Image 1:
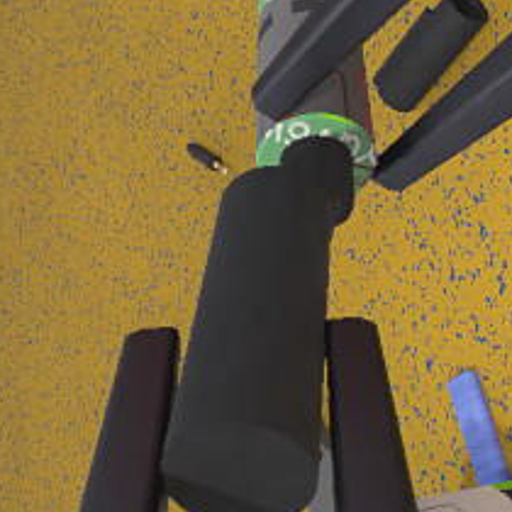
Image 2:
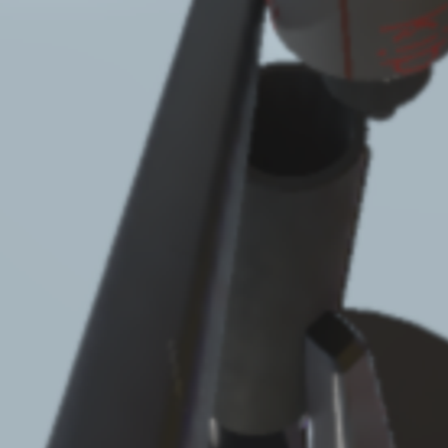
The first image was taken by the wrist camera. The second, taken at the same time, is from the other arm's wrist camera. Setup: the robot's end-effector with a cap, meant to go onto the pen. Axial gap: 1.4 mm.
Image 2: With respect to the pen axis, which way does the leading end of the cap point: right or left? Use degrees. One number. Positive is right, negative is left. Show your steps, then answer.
Leading end at (289, 121)
30 mm back along its center line: (269, 286)
If it were straight, that would be at (308, 275)
The difference has a component of 40.0 px left
At about 8.59 px/mm, that's 40.0 / 8.59 = 4.7 mm
Its back end leans asin(4.7 / 30) = 9° that way, so its leading end points right
Answer: 9

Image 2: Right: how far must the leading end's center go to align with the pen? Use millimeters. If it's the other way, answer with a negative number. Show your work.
Leading end at (289, 121), pen at (380, 106)
Gap along the axis ≈ 1.4 mm
Pushed straight on, it lands at (288, 112)
Its miss has a component of 91.5 px left
Scale that way ≈ 9.72 px/mm
Offset = 91.5 / 9.72 = 9.4 mm
Answer: 9.4

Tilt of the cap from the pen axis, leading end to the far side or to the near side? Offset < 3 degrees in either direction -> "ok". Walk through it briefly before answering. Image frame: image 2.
Leading end at (289, 121)
30 mm back along its center line: (269, 286)
If it were straight, that would be at (308, 275)
The difference has a component of 7.0 px to the near side
At about 7.96 px/mm, that's 7.0 / 7.96 = 0.9 mm
Its back end leans asin(0.9 / 30) = 2° that way, so its leading end points to the far side
Answer: ok
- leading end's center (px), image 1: (275, 211)
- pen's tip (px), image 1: (320, 235)
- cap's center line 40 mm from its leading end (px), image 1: (246, 421)
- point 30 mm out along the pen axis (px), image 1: (330, 400)
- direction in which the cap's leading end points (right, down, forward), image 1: [0.04, -0.52, 0.85]
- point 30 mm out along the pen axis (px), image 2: (387, 263)
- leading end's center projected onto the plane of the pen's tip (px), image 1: (275, 205)

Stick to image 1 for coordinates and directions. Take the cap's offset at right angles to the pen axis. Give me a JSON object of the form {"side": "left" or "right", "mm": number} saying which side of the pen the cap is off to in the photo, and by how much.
{"side": "left", "mm": 6.6}

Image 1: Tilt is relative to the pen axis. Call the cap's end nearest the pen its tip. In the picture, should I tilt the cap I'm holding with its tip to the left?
Yes

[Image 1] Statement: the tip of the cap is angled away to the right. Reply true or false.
true
